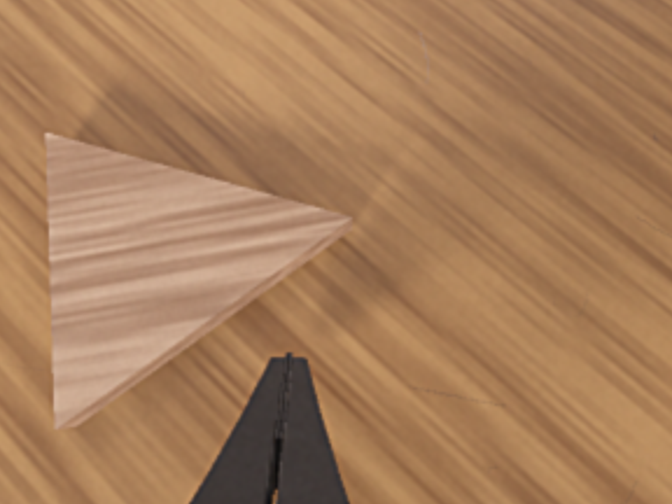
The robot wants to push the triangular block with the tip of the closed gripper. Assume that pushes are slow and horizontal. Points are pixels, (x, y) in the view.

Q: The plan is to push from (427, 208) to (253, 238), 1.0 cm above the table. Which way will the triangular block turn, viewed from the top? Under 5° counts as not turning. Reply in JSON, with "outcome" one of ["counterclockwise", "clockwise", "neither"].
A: {"outcome": "neither"}
